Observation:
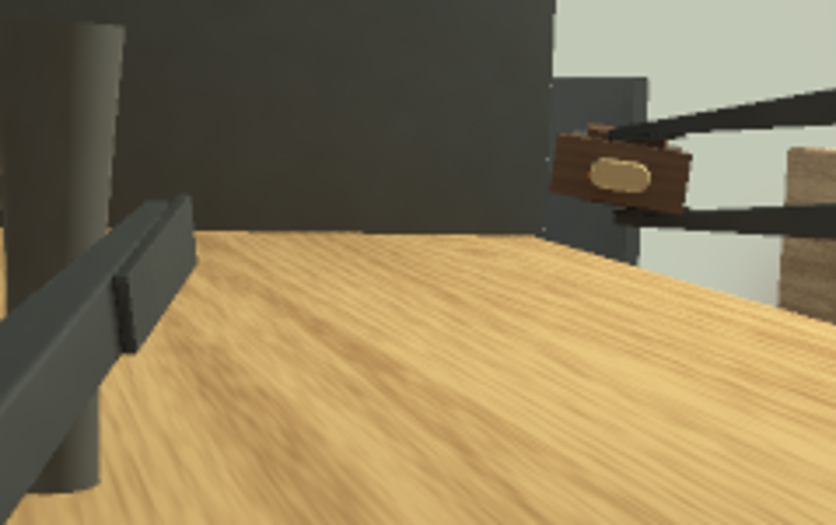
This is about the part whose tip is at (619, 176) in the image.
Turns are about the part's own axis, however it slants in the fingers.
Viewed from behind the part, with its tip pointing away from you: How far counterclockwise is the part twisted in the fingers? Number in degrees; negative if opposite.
+12
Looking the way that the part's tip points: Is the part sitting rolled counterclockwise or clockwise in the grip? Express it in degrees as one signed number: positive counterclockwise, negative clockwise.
+12
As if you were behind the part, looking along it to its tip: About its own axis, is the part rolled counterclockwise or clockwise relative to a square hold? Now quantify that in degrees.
Counterclockwise, 12°
